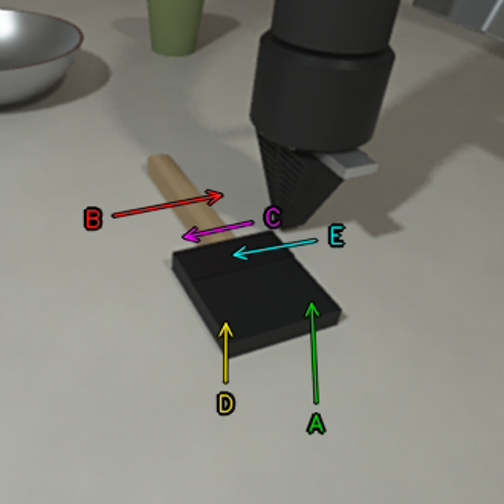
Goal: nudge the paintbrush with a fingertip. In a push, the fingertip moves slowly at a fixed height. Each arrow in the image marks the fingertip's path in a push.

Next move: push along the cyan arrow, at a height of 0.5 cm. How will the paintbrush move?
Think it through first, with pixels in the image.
The push goes from [315, 240] to [234, 255].
In the image, it goes mostly left.
The center of mass is at [226, 253].
The push's line passes through the center of mass.
Pushing left, through the center of mass, slides it with almost no turn.
Answer: It slides along with almost no turn.
